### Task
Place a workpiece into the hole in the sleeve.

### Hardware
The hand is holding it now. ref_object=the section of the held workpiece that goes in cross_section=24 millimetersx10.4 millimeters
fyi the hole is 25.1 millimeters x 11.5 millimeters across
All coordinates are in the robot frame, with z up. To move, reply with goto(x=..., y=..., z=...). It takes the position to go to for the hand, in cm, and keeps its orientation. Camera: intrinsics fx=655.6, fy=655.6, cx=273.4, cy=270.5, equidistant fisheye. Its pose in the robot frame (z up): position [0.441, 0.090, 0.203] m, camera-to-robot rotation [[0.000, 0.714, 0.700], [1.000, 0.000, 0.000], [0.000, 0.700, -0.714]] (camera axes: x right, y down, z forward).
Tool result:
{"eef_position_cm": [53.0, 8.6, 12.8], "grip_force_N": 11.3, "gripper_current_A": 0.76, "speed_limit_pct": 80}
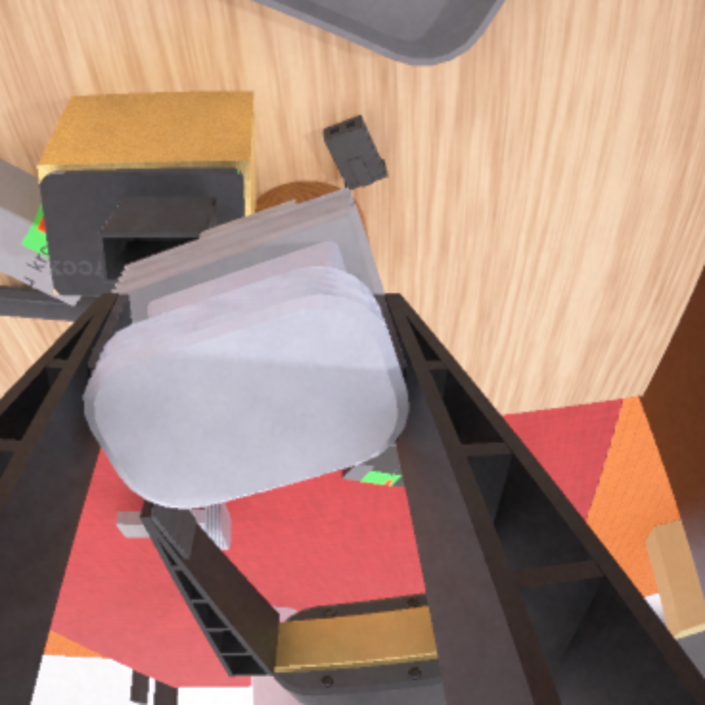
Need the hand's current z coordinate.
12.8
